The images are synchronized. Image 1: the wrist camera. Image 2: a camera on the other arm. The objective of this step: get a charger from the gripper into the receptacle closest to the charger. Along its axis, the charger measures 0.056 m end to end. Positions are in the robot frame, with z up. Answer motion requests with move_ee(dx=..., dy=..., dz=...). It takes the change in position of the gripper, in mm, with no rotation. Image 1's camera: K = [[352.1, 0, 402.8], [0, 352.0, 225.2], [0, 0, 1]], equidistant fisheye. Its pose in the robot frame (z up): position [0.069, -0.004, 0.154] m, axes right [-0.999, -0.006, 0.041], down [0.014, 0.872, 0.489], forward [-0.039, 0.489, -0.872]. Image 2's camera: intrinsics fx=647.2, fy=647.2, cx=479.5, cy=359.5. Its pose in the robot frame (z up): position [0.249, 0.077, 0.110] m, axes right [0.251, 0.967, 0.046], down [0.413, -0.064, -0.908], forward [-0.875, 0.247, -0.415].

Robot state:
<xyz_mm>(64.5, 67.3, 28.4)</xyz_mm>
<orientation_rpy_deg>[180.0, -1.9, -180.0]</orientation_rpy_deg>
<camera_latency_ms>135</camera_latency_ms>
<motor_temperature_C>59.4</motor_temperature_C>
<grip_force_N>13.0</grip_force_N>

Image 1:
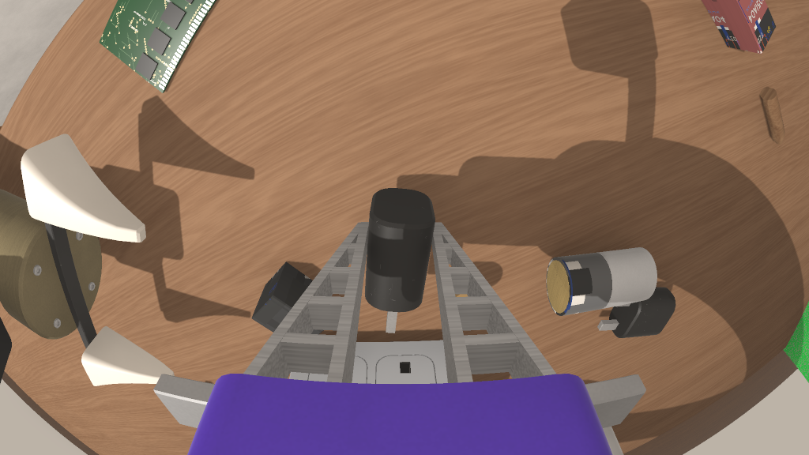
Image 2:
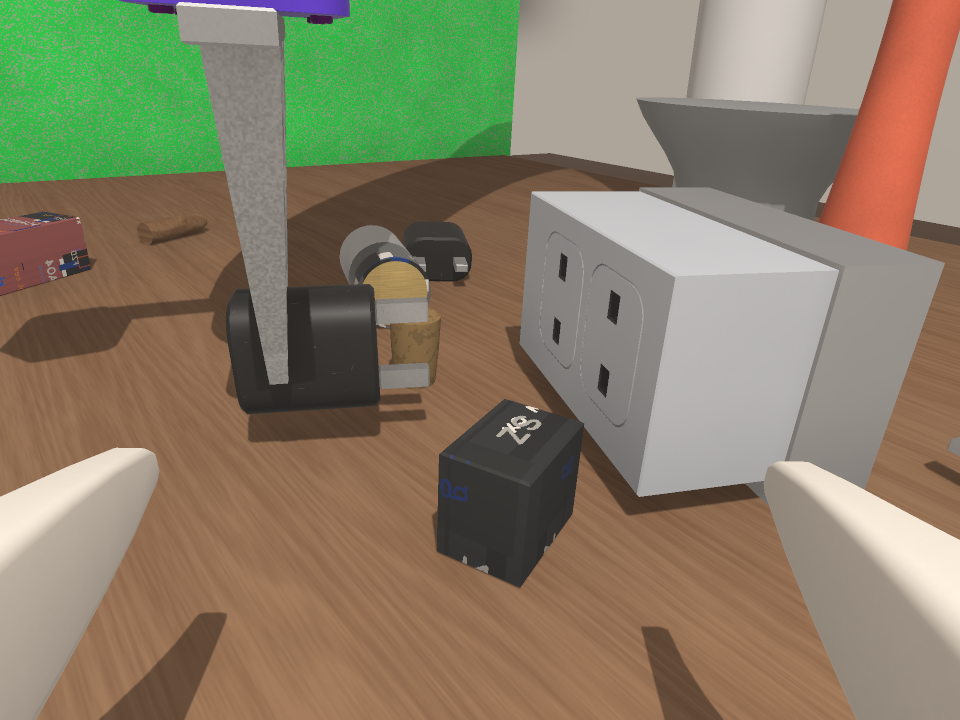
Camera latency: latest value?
135 ms
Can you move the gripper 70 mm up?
move_ee(dx=0.0, dy=0.0, dz=70.0)
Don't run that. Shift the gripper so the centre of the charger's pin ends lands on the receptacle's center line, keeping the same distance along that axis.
move_ee(dx=-7.2, dy=0.0, dz=9.4)
